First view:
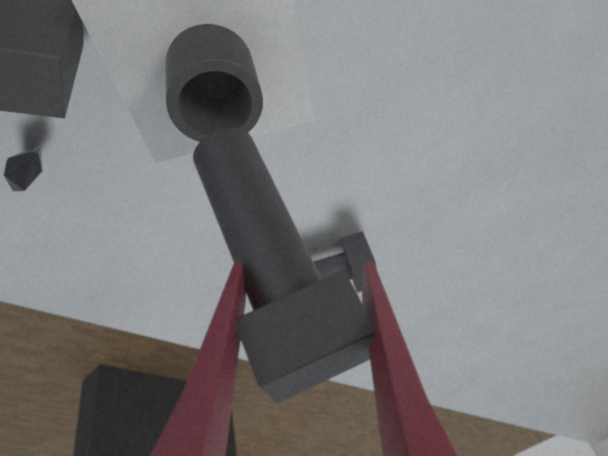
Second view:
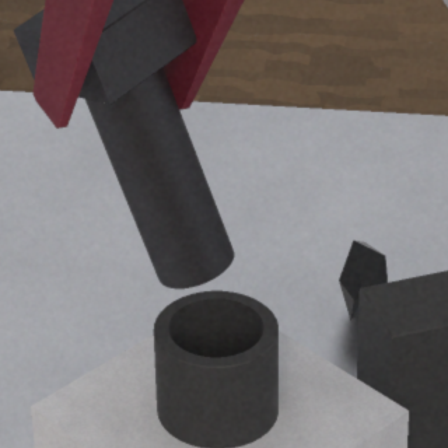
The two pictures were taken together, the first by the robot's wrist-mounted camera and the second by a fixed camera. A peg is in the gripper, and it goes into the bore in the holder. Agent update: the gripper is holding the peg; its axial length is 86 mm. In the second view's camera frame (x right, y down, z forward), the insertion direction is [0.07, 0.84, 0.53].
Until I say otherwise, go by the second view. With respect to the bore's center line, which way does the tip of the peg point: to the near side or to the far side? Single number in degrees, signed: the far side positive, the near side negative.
-5

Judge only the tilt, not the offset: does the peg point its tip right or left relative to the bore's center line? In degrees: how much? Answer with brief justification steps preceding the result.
Tip at (196, 264)
50 mm back along its center line: (137, 117)
If it were straight, that would be at (191, 115)
The difference has a component of 54.7 px left
At about 3.67 px/mm, that's 54.7 / 3.67 = 14.9 mm
Its back end leans asin(14.9 / 50) = 17° that way, so its tip points right
Final answer: Right, 17°

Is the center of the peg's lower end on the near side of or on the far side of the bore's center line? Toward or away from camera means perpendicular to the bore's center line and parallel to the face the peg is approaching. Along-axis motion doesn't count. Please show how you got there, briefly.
The second view: tip at (196, 264), bore at (216, 327)
The first view: tip at (223, 151), bore at (215, 105)
Let g be the gap along the axis, d the offset away from the second view's camera, and s the offset to the right in the second view
s ≈ -5.3 mm
In the second view it looks 17.9 mm out along the axis: 0.79 g + 0.62 d = 17.9
In the first view it looks 0.3 mm across the axis (right is positive): -0.55 d - 0.84 s = 0.3
Solving: g = 16.7 mm, d = 7.5 mm
Final answer: Far side

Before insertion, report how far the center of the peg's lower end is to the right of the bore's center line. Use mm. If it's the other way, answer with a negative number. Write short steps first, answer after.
Tip at (196, 264), bore at (216, 327)
Gap along the axis ≈ 16.9 mm
Pushed straight in, it lands at (197, 311)
Its miss has a component of 18.2 px left
Scale that way ≈ 3.47 px/mm
Offset = 18.2 / 3.47 = 5.2 mm
Final answer: -5.2
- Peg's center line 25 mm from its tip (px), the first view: (247, 204)
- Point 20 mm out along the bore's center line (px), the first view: (220, 135)
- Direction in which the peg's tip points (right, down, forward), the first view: [-0.40, -0.80, 0.45]
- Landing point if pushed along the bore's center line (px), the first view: (219, 125)

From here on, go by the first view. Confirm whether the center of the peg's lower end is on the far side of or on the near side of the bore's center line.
Far side

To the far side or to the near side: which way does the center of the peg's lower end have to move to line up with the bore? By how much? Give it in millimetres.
Near side, 9.1 mm

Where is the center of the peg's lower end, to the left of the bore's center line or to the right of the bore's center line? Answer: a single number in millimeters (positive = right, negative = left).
+0.3

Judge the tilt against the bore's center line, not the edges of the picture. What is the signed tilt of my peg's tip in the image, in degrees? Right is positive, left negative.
-12°

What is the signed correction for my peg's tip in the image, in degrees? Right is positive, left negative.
12°
